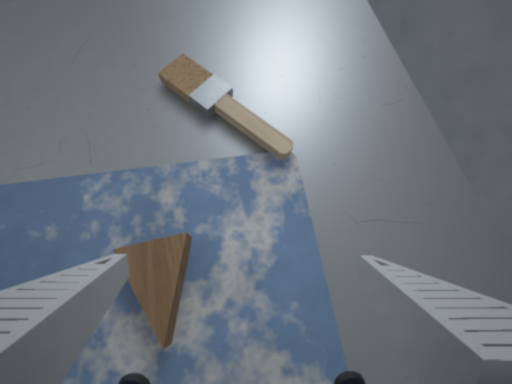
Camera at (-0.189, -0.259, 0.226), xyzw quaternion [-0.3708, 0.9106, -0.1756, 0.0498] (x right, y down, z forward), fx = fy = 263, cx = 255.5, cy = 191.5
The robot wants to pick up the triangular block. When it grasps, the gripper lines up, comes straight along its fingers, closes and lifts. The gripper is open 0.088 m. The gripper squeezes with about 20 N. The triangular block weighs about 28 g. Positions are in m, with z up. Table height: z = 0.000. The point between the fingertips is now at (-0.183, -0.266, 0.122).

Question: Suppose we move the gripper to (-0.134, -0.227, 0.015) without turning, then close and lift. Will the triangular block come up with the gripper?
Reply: Yes

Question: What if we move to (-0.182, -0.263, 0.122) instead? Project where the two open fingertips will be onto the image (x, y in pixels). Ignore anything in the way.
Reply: (121, 270) and (353, 271)

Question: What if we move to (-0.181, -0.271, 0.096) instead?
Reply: (157, 258) and (340, 259)
